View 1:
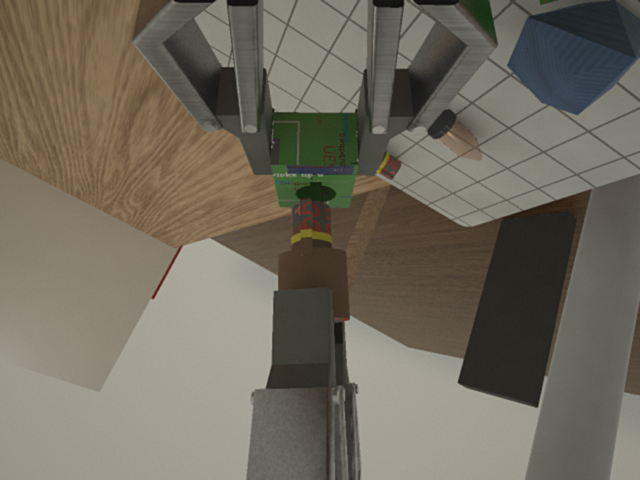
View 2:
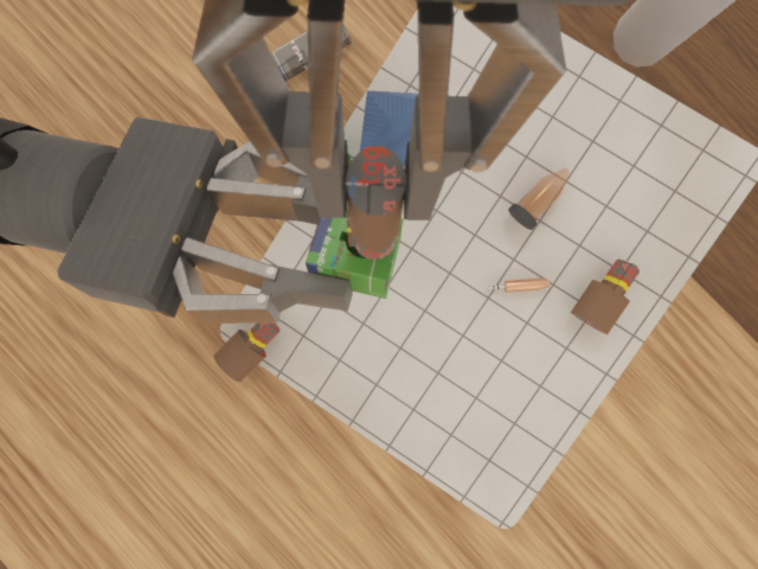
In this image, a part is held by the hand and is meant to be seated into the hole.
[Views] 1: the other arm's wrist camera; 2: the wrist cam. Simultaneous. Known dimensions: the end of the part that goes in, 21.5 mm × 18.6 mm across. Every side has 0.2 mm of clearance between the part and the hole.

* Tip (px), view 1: [311, 208]
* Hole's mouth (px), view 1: [315, 194]
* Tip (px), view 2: [374, 243]
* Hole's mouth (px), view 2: [364, 240]
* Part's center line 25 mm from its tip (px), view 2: [375, 216]
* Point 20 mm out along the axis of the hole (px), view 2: [363, 221]
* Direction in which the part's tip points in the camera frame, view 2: [-0.01, 0.36, 0.93]
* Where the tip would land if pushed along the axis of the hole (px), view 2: [374, 247]
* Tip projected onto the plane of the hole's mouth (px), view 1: [311, 199]
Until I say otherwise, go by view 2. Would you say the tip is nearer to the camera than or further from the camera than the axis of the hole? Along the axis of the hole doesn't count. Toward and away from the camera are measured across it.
Nearer
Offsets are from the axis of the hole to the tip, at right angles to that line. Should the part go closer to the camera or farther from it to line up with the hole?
Farther
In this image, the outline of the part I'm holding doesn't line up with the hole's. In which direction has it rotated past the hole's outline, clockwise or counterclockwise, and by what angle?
Counterclockwise, 12.0°.
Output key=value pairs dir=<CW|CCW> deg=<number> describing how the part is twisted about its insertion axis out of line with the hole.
dir=CCW deg=12.0
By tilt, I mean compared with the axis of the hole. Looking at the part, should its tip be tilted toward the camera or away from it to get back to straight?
away
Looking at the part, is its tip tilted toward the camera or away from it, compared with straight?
toward
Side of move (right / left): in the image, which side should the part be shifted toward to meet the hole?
Left
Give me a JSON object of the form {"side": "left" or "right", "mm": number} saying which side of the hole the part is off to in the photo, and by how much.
{"side": "right", "mm": 4.9}
